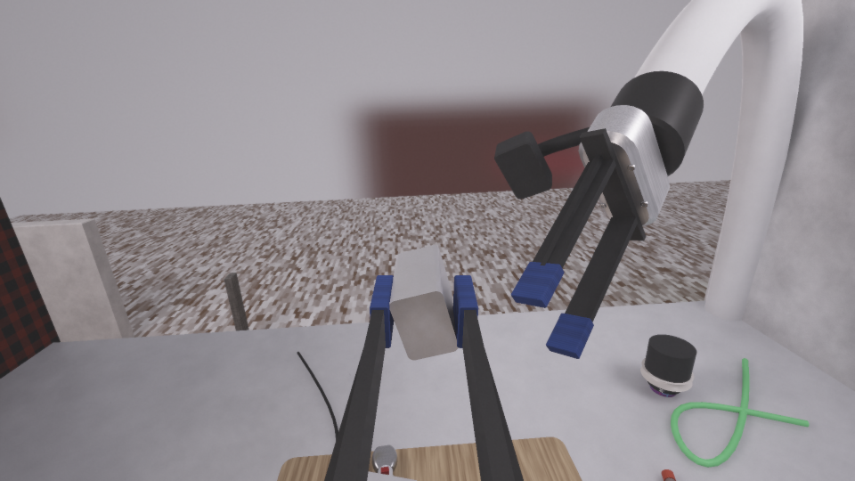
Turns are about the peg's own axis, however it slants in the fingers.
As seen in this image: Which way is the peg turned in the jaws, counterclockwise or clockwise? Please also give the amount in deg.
counterclockwise, 16°
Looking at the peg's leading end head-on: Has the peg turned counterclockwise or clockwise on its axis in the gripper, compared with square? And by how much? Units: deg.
clockwise, 16°
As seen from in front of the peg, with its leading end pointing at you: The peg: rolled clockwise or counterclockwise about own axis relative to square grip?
clockwise
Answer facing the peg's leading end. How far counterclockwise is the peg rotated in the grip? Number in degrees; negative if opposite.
-16
